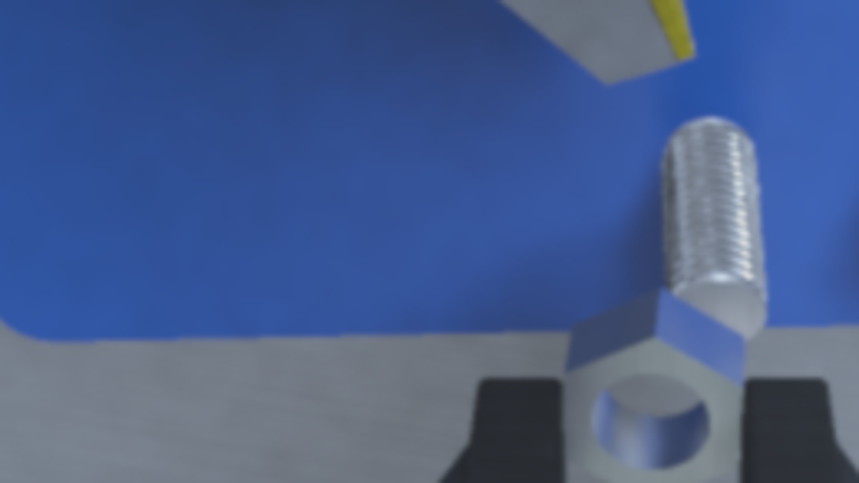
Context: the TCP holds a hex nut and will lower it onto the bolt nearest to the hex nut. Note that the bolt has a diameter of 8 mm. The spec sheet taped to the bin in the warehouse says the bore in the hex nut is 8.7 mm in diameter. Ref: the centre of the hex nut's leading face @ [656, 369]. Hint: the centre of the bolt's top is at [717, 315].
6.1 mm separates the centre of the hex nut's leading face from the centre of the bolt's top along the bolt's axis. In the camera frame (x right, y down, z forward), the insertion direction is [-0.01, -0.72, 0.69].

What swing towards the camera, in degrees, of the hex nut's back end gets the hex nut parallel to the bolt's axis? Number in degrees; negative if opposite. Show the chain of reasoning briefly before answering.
If it were straight, the hex nut would be seen about 42° from end-on
It's seen about 35° from end-on
Its back end leans 42 - 35 = 7° nearer to the camera, so its leading end points further from the camera
So: -7

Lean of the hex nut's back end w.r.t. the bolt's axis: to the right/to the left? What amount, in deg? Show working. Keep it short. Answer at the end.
Leading end at [656, 369]
10 mm back along its center line: [648, 449]
If it were straight, that would be at [658, 463]
The difference has a component of 9.7 px to the left
At about 14.03 px/mm, that's 9.7 / 14.03 = 0.7 mm
Its back end leans asin(0.7 / 10) = 4° that way, so its leading end points to the right
So: 4 degrees left

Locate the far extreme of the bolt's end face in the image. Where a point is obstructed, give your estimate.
[718, 352]

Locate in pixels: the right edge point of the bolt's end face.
[766, 313]

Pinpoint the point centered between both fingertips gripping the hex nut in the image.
[652, 447]

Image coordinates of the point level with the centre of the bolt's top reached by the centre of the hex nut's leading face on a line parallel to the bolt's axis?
[655, 316]
